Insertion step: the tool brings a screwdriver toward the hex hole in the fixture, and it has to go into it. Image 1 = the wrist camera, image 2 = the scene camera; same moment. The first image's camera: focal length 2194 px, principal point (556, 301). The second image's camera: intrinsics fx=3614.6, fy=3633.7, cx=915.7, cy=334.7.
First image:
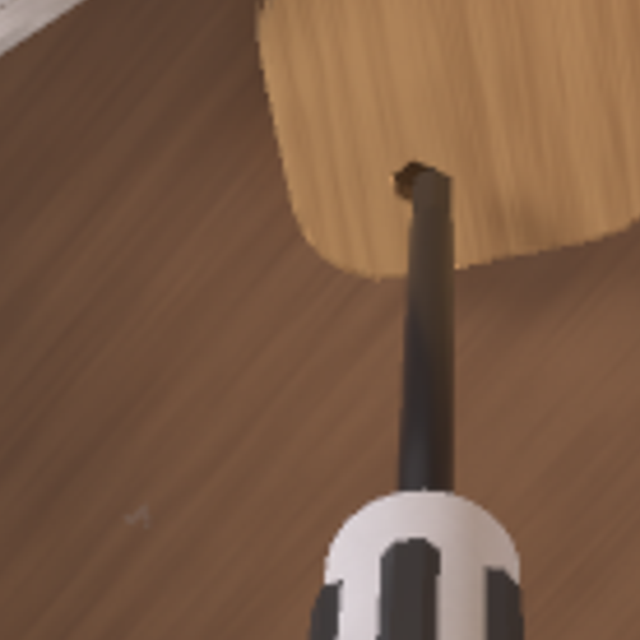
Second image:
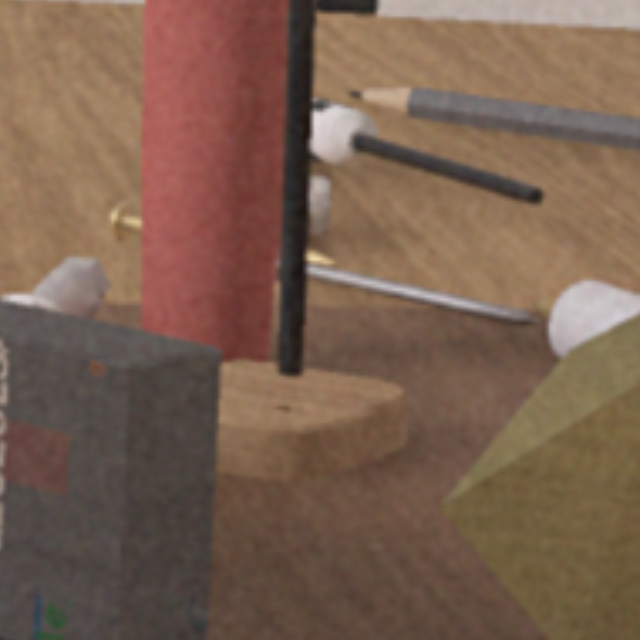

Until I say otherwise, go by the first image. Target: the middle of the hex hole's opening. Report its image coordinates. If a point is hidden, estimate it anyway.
(415, 183)
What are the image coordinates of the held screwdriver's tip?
(432, 186)
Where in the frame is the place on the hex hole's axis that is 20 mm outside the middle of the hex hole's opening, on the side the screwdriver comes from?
(437, 254)
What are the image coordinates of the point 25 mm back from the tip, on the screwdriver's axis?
(430, 296)
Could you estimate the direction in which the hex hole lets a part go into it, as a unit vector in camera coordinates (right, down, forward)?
[-0.15, -0.35, 0.92]
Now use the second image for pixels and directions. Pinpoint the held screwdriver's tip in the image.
(290, 374)
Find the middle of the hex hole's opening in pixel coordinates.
(289, 407)
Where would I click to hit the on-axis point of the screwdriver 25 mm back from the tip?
(295, 204)
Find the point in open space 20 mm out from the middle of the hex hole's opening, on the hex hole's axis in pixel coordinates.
(297, 268)
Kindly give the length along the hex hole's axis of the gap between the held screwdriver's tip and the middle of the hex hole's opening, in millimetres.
4.5
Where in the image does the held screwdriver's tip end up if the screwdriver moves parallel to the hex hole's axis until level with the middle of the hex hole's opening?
(289, 405)
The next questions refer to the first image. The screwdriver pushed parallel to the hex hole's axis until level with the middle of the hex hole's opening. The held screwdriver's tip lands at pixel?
(428, 171)
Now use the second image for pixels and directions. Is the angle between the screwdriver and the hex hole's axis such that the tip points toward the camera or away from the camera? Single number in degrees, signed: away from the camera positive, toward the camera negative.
7
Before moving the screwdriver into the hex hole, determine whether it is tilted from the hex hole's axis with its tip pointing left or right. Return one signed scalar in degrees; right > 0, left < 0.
1
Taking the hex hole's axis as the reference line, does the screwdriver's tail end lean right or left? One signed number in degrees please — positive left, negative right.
1
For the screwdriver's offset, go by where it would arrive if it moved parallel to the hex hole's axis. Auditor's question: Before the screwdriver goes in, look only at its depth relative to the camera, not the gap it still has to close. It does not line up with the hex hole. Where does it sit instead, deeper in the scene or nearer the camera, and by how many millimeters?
Deeper in the scene, 1.6 mm
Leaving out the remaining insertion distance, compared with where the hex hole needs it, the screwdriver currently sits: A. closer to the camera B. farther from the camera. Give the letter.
B
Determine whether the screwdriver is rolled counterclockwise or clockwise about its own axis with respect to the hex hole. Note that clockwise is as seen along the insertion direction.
clockwise
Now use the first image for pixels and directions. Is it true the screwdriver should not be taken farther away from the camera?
No
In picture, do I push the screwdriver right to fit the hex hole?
No
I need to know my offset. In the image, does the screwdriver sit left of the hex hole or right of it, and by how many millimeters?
Right of it, 1.4 mm
